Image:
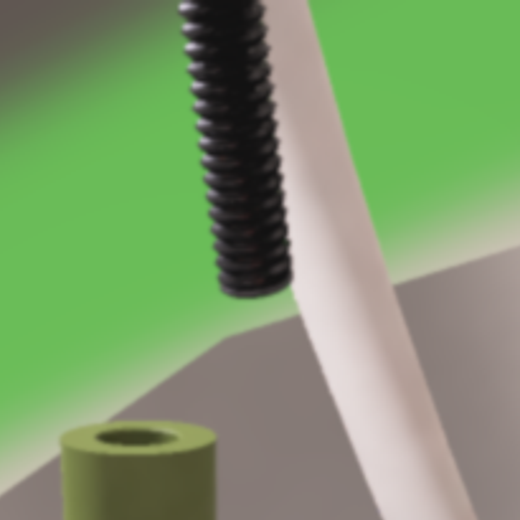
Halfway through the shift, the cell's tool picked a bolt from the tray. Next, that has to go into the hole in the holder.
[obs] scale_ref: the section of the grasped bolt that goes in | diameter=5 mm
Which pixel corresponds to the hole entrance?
[138, 436]

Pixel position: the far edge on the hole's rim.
[140, 427]

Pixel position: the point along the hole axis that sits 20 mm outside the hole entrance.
[130, 129]

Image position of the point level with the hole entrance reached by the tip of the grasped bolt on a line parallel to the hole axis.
[255, 454]

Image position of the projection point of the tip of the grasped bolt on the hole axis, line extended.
[134, 276]

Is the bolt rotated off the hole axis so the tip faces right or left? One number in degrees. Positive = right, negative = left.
8.4

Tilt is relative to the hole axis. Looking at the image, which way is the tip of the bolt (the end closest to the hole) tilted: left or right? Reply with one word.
right

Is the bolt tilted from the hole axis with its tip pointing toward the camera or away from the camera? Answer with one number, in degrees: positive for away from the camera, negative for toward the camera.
16.5

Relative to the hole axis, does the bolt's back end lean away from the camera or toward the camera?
Toward

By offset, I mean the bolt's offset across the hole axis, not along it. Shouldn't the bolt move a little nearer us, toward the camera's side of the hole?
No

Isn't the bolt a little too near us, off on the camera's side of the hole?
Yes

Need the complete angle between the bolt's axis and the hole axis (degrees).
18.4 deg
